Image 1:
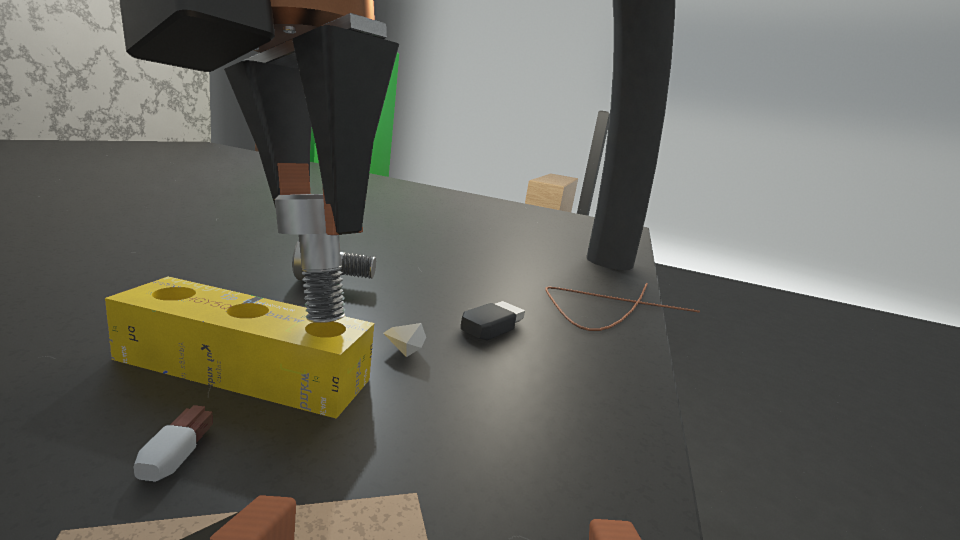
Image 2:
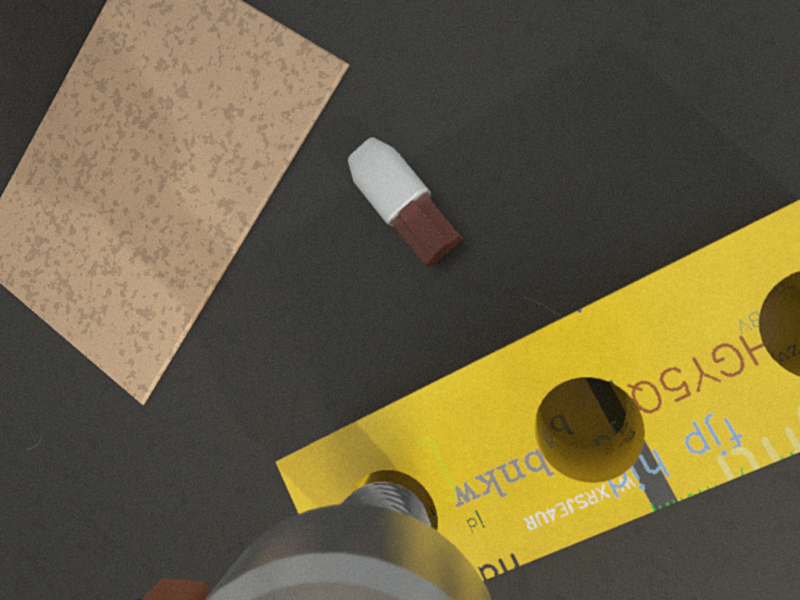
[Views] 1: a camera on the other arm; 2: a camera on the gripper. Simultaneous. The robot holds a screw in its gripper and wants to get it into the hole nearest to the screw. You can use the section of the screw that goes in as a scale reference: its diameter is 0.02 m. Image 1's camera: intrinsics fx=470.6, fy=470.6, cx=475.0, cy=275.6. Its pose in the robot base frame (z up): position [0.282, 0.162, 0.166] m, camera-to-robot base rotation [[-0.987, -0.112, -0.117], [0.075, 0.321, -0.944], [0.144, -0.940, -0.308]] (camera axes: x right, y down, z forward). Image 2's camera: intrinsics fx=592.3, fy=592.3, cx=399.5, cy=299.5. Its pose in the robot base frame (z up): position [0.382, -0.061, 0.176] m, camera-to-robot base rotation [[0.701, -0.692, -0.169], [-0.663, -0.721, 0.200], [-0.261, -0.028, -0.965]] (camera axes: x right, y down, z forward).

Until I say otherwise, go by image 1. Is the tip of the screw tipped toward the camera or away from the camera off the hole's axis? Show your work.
If it were straight, the screw would be seen about 65° from end-on
It's seen about 75° from end-on
Its tail end leans 75 - 65 = 10° away from the camera, so its tip points toward the camera
Final answer: toward

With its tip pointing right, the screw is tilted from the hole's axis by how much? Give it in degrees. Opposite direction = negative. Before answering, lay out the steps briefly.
Tip at (326, 317)
50 mm back along its center line: (318, 221)
If it were straight, that would be at (330, 224)
The difference has a component of 13.3 px left
At about 2.13 px/mm, that's 13.3 / 2.13 = 6.2 mm
Its tail end leans asin(6.2 / 50) = 7° that way, so its tip points right
Final answer: 7

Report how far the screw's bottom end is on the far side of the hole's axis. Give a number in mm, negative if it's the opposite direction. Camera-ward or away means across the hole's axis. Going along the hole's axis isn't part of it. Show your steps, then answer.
Image 1: tip at (326, 317), hole at (325, 328)
Image 2: tip at (382, 528), hole at (390, 518)
Let g be the gap along the axis, d the offset away from image 1's camera, and s the offset to the right in image 1
s ≈ -0.1 mm
In image 1 it looks 5.6 mm out along the axis: 0.9 g + 0.44 d = 5.6
In image 2 it looks 0.1 mm across the axis (right is positive): 1.0 d + 0.07 s = 0.1
Solving: g = 6.2 mm, d = 0.1 mm
Final answer: 0.1
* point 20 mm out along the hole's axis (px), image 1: (327, 293)
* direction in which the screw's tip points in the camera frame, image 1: [0.02, 0.98, 0.19]
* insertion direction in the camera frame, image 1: [-0.14, 0.94, 0.31]
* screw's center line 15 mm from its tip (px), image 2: (375, 558)
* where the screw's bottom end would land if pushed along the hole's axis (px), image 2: (391, 518)
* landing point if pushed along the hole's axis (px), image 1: (325, 328)
